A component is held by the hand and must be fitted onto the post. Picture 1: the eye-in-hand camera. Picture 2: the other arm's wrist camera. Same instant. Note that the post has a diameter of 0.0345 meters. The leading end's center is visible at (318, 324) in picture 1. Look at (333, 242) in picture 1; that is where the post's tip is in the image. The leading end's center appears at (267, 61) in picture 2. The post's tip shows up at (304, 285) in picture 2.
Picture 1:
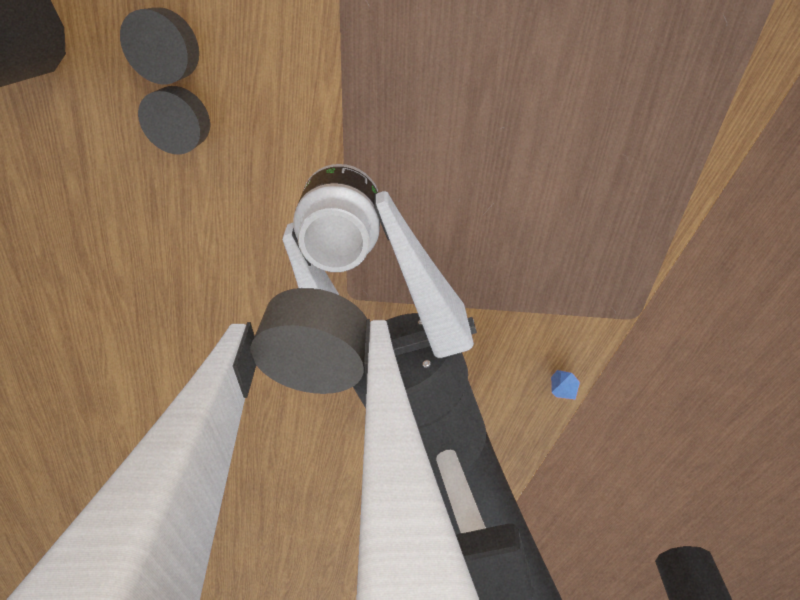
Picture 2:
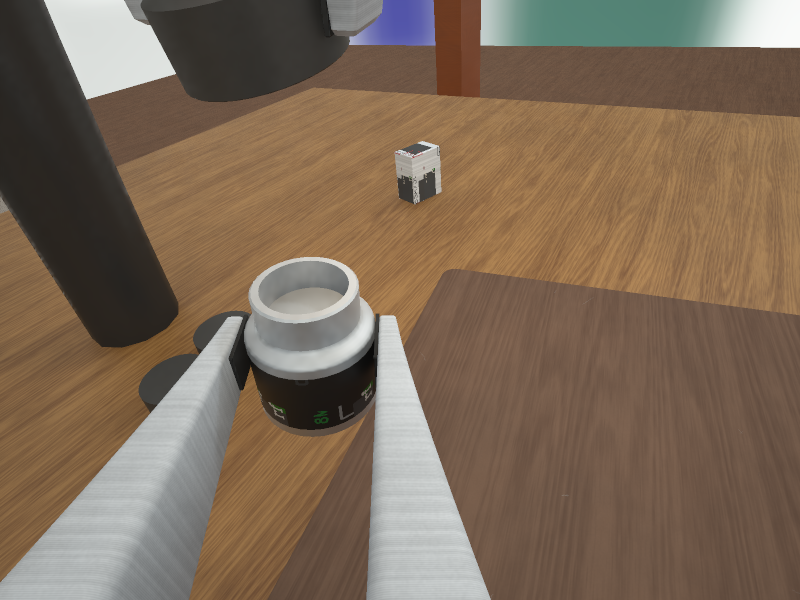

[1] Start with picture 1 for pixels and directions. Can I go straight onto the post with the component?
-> Not yet. Swing the component's back end 4.4 degrees to the right and 13.3 degrees toward the viewer, pivoting on its leading end. Then slide it straight on.
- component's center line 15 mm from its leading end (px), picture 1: (308, 357)
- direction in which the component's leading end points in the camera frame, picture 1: [0.11, -0.72, 0.68]
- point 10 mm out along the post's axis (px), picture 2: (299, 259)
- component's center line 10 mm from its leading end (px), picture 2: (249, 13)
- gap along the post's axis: 64.6 mm
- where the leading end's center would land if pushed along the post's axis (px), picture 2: (304, 286)
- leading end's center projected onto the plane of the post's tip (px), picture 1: (334, 242)
